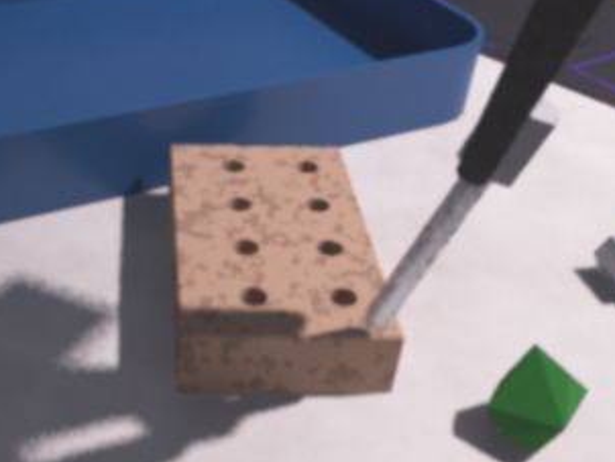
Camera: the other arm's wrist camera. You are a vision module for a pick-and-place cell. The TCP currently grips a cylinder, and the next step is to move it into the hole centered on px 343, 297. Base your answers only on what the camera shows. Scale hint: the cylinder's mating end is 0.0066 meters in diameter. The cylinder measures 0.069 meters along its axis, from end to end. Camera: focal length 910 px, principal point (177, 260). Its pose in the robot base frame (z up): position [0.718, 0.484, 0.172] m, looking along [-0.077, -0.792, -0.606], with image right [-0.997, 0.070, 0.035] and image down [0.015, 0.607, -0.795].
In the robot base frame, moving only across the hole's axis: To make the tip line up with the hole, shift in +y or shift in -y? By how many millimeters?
-y, 14.4 mm
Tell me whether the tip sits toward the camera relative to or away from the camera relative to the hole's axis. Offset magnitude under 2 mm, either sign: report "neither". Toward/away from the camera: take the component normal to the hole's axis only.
toward
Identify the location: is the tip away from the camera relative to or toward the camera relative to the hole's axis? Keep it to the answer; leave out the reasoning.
toward
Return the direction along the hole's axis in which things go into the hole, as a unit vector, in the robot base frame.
[0.00, 0.00, -1.00]
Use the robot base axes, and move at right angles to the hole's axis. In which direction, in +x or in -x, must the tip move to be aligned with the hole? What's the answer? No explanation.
+x
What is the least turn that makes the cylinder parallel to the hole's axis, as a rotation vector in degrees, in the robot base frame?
[4, 19, 0]
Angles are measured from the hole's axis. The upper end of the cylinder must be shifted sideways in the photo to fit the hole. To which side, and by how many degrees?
Left, 19°
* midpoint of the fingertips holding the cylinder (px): (487, 153)
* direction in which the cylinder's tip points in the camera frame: [-0.36, 0.72, 0.60]
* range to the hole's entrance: 24.5 cm
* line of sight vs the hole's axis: 52°
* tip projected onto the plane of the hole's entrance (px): (368, 333)
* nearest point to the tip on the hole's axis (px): (344, 290)
